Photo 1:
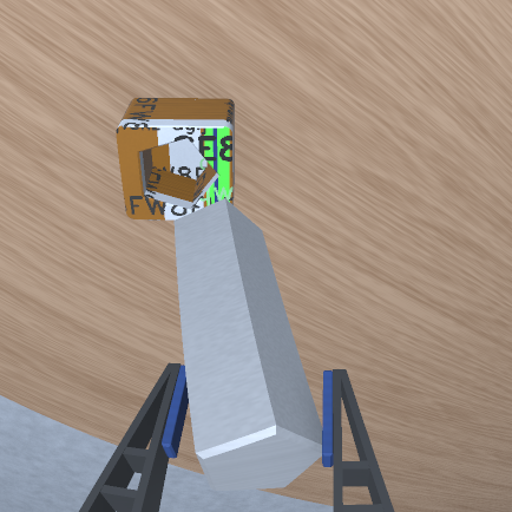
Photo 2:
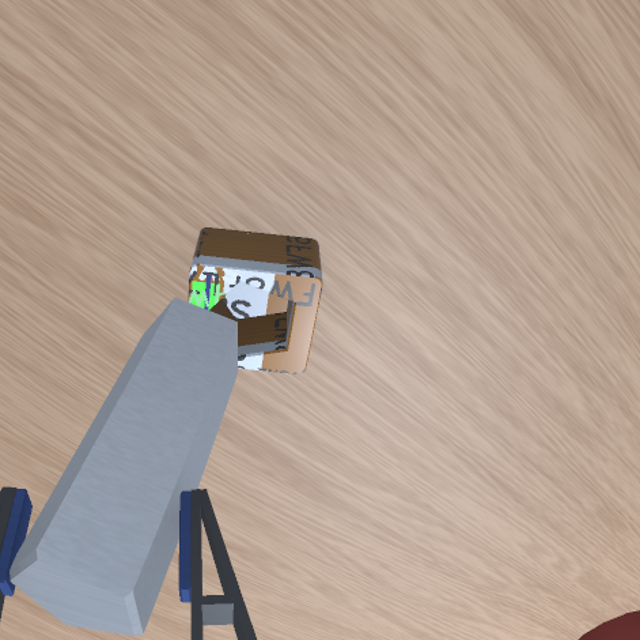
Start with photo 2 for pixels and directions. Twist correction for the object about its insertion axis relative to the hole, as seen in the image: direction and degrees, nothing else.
clockwise 5°

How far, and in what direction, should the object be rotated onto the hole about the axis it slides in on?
5 degrees clockwise

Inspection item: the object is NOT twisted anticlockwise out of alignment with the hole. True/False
False

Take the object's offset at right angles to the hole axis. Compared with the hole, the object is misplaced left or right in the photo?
Left

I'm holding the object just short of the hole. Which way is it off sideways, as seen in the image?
Left.

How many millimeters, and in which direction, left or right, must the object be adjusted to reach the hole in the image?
15 mm, right

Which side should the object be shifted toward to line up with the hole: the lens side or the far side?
the far side

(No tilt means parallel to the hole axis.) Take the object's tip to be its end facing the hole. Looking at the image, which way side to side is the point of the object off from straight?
Right

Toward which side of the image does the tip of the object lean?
Right
